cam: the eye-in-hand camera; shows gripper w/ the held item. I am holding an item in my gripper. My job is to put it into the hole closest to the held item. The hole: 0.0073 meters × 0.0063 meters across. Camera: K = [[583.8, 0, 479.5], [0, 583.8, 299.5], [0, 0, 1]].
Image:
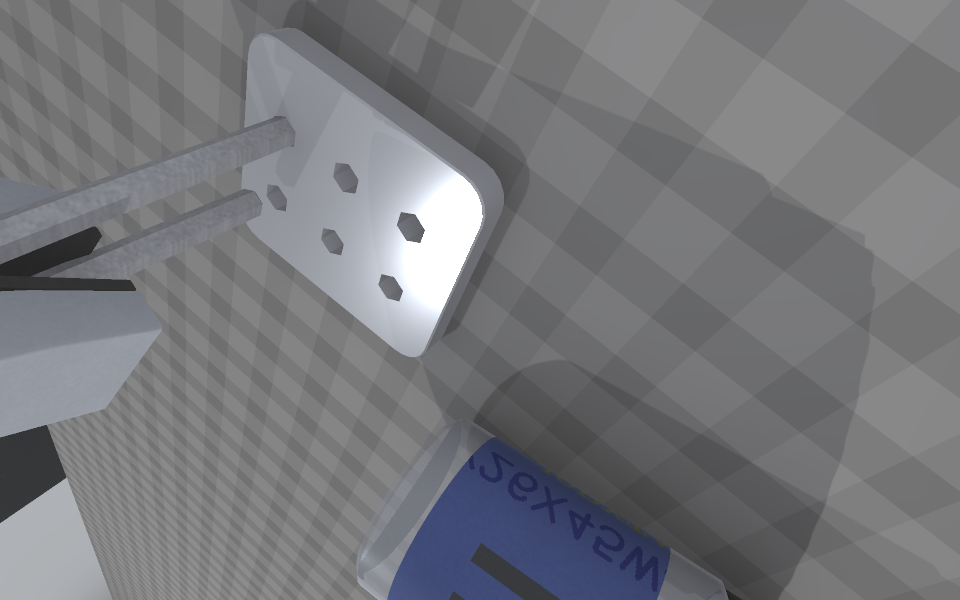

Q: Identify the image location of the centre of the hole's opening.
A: (276, 197)
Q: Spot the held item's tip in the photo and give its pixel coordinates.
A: (253, 201)
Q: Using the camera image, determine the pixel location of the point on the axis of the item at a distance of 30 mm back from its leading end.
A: (125, 257)
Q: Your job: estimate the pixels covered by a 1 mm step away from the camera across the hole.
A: 2.4
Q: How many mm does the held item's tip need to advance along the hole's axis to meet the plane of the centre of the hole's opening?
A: 6.9 mm
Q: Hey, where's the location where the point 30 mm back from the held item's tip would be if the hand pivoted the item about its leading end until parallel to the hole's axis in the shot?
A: (125, 261)
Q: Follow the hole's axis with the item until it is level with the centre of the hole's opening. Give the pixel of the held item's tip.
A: (277, 190)
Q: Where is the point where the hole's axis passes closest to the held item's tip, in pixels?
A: (253, 209)
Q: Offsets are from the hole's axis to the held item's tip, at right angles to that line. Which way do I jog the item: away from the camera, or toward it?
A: away
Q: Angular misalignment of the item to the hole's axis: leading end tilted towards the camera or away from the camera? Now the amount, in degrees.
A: away, 2 degrees
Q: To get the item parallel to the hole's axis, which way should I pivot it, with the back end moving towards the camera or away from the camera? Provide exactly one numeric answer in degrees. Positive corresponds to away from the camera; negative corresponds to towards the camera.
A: 2
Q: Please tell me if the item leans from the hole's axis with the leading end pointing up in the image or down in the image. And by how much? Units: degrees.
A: down, 1 degree
